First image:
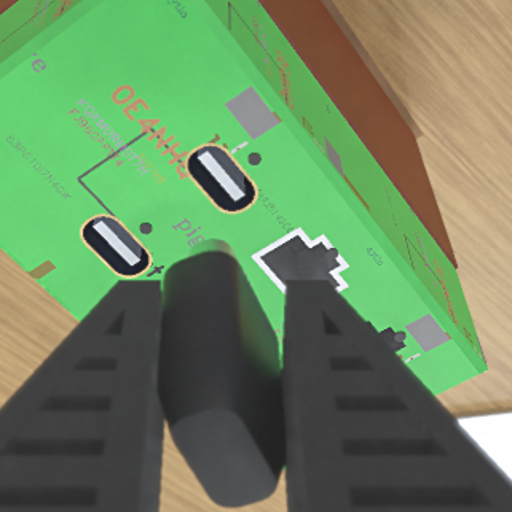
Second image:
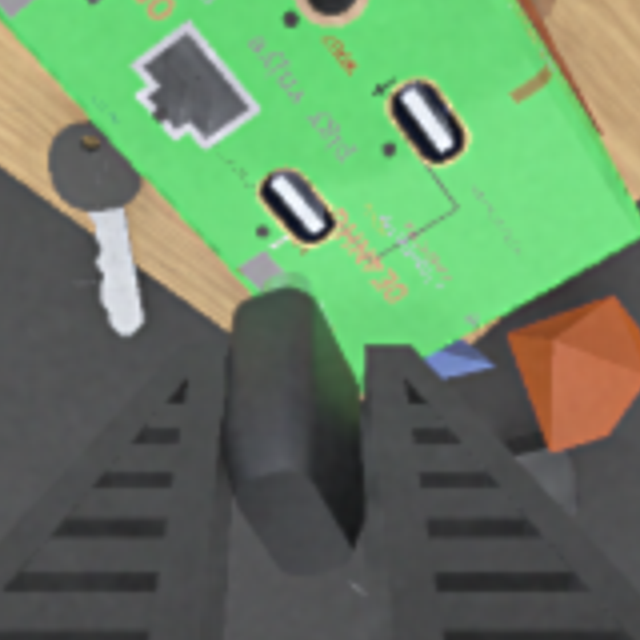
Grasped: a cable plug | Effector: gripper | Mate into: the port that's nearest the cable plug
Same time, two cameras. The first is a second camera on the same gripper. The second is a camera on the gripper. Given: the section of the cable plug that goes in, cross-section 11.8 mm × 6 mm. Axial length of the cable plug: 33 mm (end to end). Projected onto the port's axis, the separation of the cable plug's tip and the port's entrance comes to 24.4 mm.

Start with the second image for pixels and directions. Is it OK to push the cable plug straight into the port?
Not yet. Twist the cable plug 13 degrees counterclockwise, as seen from its rear end. Then slide it straight in.

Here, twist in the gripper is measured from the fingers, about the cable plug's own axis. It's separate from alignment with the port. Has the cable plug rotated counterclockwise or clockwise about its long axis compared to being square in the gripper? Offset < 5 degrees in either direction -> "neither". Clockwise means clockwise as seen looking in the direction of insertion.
Counterclockwise

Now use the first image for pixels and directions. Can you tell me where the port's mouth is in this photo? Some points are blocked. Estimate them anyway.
(221, 179)

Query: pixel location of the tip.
(221, 274)

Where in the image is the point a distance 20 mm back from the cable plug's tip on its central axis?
(223, 375)

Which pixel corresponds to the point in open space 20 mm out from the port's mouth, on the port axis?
(221, 255)

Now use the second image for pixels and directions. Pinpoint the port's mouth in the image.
(298, 208)

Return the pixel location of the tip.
(298, 311)

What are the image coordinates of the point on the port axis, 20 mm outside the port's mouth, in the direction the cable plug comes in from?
(298, 290)

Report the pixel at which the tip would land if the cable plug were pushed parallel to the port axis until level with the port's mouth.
(298, 208)

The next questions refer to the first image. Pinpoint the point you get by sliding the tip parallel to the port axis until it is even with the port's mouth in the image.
(221, 179)

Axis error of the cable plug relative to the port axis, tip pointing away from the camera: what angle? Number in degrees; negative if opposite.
1

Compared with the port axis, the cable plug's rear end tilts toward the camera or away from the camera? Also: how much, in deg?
1 degree toward
